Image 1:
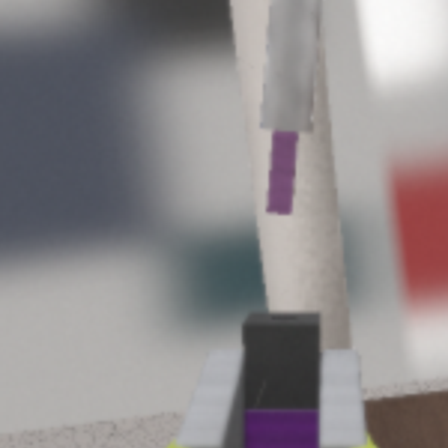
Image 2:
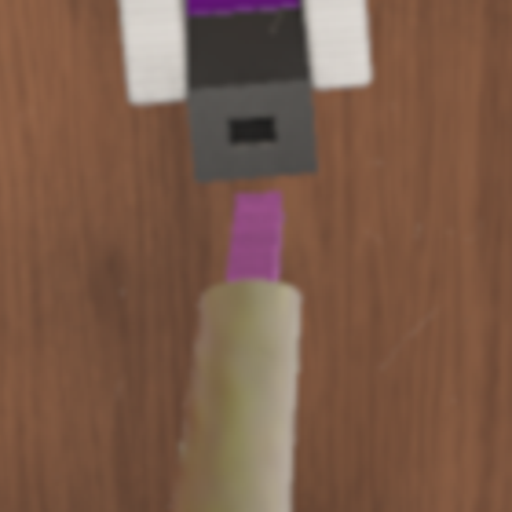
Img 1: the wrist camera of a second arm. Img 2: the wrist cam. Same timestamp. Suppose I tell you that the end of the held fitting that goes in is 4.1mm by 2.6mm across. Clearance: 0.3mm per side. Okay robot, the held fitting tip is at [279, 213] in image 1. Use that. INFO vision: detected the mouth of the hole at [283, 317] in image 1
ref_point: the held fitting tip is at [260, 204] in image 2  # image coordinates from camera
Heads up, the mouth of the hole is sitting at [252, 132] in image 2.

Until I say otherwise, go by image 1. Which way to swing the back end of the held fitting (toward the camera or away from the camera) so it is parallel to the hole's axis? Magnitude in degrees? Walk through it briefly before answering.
Tip at [279, 213]
30 mm back along its center line: [294, 27]
If it were straight, that would be at [278, 29]
The difference has a component of 3.4 px toward the camera
At about 1.36 px/mm, that's 3.4 / 1.36 = 2.5 mm
Its back end leans asin(2.5 / 30) = 5° that way, so its tip points away from the camera
Answer: 5° away
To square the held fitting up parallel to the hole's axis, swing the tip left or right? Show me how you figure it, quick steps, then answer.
Tip at [279, 213]
30 mm back along its center line: [294, 27]
If it were straight, that would be at [278, 29]
The difference has a component of 16.0 px right
At about 6.2 px/mm, that's 16.0 / 6.2 = 2.6 mm
Its back end leans asin(2.6 / 30) = 5° that way, so its tip points left
Answer: Right
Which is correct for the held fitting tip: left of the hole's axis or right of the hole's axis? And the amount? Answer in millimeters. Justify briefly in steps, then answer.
Tip at [279, 213], hole at [283, 317]
Gap along the axis ≈ 18.4 mm
Pushed straight in, it lands at [279, 323]
Its miss has a component of 4.1 px left
Scale that way ≈ 5.86 px/mm
Offset = 4.1 / 5.86 = 0.7 mm
Answer: 0.7 mm left
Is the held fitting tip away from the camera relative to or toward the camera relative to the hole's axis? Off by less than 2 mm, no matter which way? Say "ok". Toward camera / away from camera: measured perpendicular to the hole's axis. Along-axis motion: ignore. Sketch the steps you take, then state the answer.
Image 1: tip at [279, 213], hole at [283, 317]
Image 2: tip at [260, 204], hole at [252, 132]
Let g be the gap along the axis, d the offset away from image 1's camera, and s the offset to the right in image 1
s ≈ -0.7 mm
In image 1 it looks 17.2 mm out along the axis: 0.98 g + 0.18 d = 17.2
In image 2 it looks 6.5 mm out along the axis: 0.58 g + 0.81 d + 0.07 s = 6.5
Solving: g = 18.5 mm, d = -5.2 mm
Answer: Toward
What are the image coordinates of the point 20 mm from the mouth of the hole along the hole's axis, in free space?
[283, 203]
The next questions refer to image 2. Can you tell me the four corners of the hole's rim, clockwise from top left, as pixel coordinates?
[229, 121], [274, 117], [276, 143], [231, 146]
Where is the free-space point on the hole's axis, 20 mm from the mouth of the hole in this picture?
[260, 260]
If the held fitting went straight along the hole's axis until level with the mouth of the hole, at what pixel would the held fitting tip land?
[252, 91]
